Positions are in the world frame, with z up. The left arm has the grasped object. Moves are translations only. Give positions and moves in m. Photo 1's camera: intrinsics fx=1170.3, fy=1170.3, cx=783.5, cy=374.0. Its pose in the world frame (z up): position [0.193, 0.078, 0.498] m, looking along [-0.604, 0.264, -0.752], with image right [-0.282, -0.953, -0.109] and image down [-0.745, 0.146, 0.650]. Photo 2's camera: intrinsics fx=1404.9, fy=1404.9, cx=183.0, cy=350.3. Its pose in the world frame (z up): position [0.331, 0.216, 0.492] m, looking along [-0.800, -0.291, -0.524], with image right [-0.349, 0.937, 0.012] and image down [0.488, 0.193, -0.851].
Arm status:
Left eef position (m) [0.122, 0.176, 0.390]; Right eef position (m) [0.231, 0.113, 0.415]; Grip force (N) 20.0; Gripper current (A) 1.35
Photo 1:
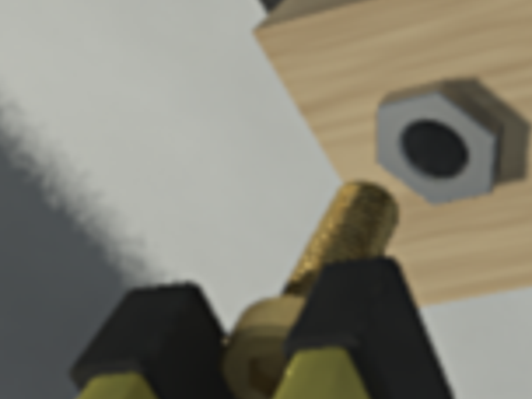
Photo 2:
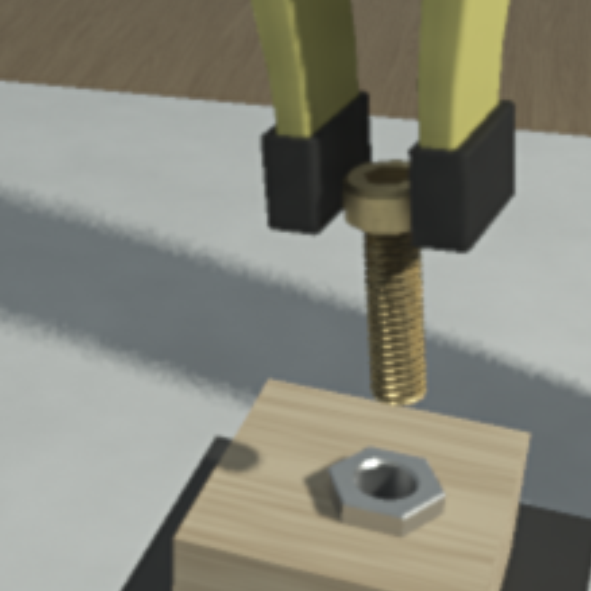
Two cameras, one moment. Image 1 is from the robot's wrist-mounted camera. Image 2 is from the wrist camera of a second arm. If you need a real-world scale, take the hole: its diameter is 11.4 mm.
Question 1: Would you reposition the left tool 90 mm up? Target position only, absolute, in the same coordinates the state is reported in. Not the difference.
[0.122, 0.176, 0.480]

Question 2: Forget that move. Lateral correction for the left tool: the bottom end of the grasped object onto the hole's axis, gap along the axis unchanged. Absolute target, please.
[0.118, 0.175, 0.390]
